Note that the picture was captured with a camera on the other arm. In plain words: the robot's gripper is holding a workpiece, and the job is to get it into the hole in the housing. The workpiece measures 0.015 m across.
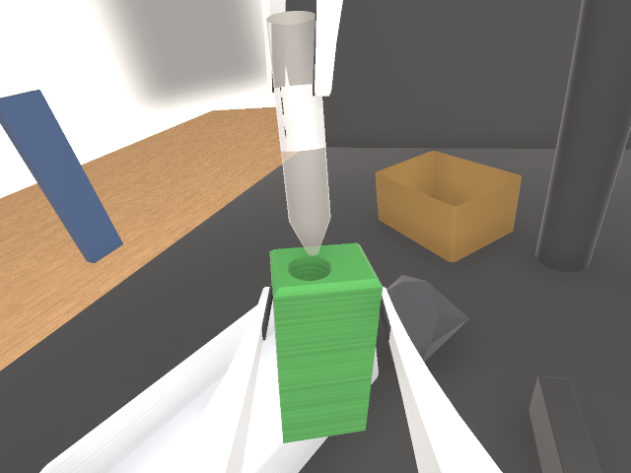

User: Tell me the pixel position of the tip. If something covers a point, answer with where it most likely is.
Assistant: (313, 253)
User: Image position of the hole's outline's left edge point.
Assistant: (287, 267)
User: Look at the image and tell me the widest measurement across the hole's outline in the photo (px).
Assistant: 44 px
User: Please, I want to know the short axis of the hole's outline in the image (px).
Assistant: 25 px
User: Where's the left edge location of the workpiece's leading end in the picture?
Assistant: (307, 254)
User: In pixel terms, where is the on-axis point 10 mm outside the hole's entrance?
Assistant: (309, 242)
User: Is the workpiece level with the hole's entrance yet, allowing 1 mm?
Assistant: Yes
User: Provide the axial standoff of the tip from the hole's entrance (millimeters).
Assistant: 0 mm
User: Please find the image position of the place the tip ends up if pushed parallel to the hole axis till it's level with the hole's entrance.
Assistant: (313, 254)
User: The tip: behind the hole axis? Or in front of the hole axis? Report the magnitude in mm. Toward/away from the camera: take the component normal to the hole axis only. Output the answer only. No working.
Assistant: Behind, 8 mm
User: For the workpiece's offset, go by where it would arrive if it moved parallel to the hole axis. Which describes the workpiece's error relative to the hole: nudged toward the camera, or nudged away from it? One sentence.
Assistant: It's nudged away from the camera.
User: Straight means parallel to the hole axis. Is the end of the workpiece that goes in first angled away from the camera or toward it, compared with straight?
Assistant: toward
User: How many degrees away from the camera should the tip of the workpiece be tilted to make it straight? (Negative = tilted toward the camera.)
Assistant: 9°
